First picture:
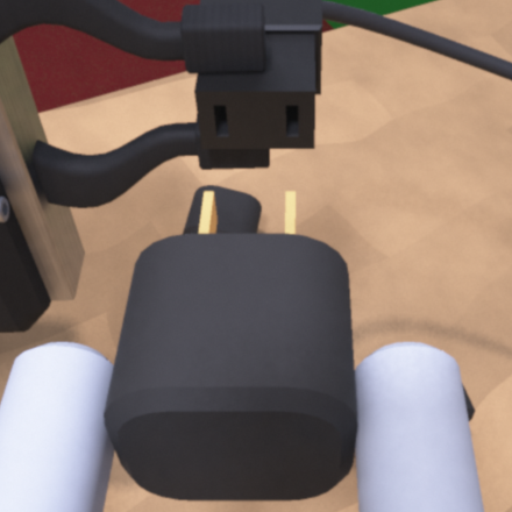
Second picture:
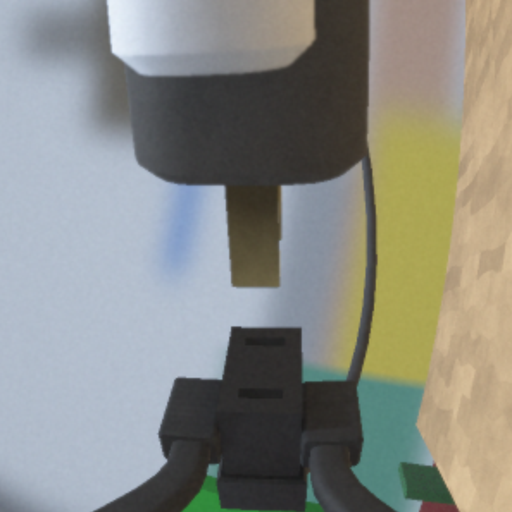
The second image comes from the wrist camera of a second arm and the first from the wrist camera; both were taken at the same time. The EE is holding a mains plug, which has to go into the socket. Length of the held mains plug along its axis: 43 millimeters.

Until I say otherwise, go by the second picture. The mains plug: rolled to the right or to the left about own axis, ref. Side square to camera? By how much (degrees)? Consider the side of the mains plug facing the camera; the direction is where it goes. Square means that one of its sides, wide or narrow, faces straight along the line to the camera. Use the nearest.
5° left

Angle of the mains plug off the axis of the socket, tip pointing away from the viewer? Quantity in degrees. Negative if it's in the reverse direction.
0

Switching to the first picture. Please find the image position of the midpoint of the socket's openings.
(256, 121)

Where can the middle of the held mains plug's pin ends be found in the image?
(250, 204)

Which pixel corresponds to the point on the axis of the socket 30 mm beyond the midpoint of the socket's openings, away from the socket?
(248, 246)

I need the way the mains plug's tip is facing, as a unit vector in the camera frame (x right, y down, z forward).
[0.00, -0.73, 0.68]

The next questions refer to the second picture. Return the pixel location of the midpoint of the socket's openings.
(263, 366)

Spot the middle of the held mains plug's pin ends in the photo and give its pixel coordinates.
(259, 260)

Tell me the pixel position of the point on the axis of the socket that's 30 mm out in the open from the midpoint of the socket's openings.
(257, 204)

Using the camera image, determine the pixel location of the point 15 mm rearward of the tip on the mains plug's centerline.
(255, 162)

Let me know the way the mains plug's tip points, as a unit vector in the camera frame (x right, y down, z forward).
[0.04, 0.93, 0.38]

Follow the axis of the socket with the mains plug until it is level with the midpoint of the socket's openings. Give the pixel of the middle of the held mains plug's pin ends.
(263, 366)

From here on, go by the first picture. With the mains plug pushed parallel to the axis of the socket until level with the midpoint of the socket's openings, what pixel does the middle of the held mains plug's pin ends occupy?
(256, 121)
